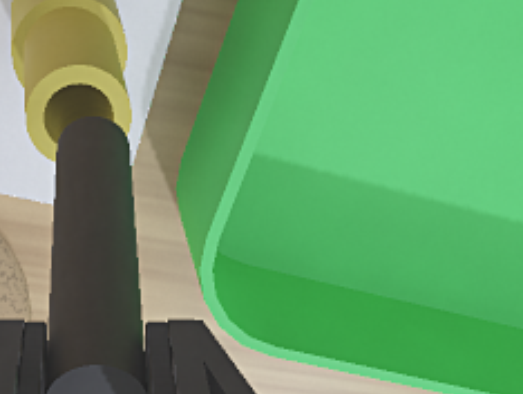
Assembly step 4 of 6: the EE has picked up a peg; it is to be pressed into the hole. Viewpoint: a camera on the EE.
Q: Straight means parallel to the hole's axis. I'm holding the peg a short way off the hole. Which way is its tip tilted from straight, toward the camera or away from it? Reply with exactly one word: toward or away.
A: toward

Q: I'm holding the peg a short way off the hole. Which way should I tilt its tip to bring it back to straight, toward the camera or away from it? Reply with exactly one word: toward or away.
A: away

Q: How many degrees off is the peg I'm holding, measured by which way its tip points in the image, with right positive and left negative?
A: 4°

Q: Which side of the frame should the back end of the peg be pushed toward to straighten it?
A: Right

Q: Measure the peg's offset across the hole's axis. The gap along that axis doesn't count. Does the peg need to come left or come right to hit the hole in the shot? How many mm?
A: Left, 1 mm

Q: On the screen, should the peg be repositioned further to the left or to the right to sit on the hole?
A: It should be repositioned further to the left.
